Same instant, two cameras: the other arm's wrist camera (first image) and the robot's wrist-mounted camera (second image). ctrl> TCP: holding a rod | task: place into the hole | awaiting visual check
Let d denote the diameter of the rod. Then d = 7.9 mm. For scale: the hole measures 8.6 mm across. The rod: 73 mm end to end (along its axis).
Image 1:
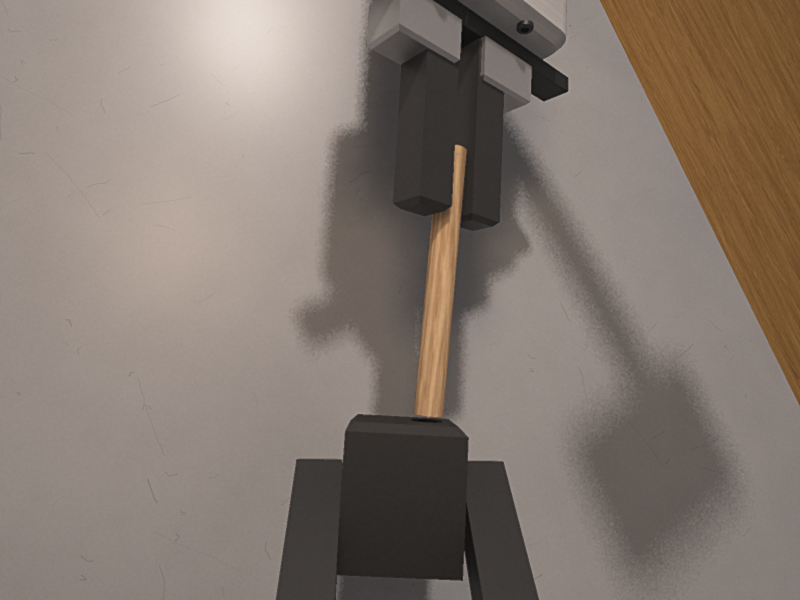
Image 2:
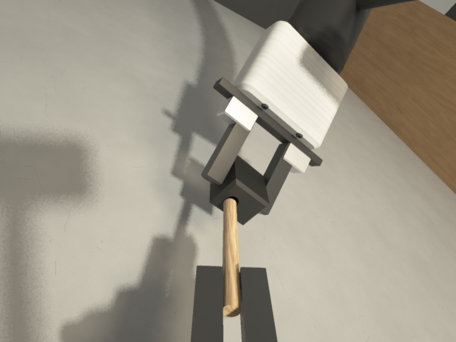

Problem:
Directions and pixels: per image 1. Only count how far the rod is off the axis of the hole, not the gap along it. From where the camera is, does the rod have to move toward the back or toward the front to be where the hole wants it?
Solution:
front
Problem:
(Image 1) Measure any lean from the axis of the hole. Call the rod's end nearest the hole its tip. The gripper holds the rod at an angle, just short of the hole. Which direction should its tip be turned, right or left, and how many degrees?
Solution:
Right, 2 degrees
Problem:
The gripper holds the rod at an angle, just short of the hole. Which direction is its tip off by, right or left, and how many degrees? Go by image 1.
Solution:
Left, 2 degrees
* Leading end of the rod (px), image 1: [428, 414]
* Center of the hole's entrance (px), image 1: [426, 420]
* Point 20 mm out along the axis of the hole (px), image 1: [429, 344]
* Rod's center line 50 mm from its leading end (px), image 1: [445, 231]
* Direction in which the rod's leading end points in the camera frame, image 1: [-0.10, 0.99, -0.11]
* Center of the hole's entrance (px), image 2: [231, 201]
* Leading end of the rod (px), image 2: [229, 203]
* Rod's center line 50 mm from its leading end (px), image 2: [230, 266]
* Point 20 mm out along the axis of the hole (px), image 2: [233, 223]
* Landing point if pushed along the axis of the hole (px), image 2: [229, 202]
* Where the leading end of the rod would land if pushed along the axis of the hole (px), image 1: [428, 420]
